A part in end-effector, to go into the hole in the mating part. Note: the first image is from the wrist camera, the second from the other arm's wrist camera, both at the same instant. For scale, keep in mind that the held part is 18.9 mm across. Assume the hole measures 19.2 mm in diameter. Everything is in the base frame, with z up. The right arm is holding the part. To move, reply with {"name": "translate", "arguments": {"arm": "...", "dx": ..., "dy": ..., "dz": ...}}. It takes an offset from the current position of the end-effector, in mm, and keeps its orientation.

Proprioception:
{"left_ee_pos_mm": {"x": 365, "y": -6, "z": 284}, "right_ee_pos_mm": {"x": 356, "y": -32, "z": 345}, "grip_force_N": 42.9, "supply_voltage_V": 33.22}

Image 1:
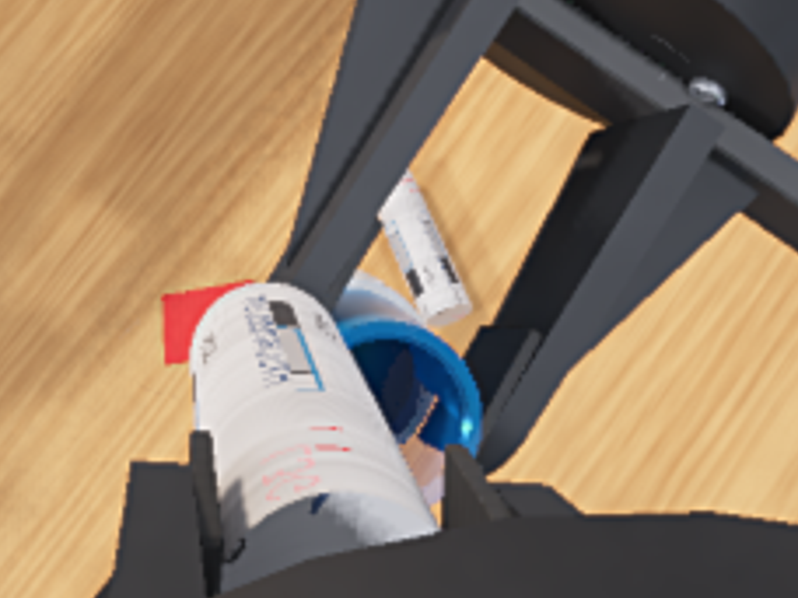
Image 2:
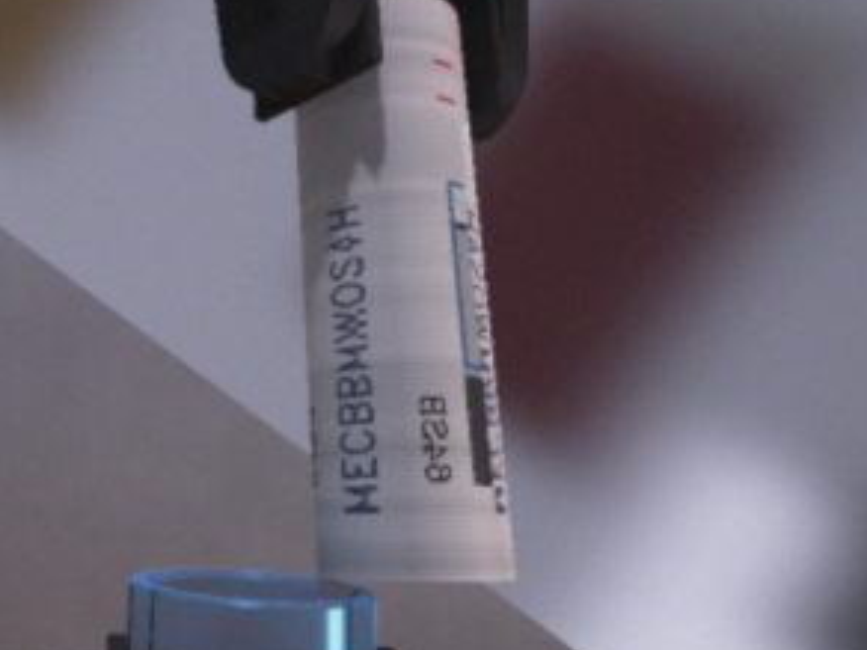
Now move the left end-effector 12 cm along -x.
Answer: {"name": "translate", "arguments": {"arm": "left", "dx": -120, "dy": 0, "dz": 0}}
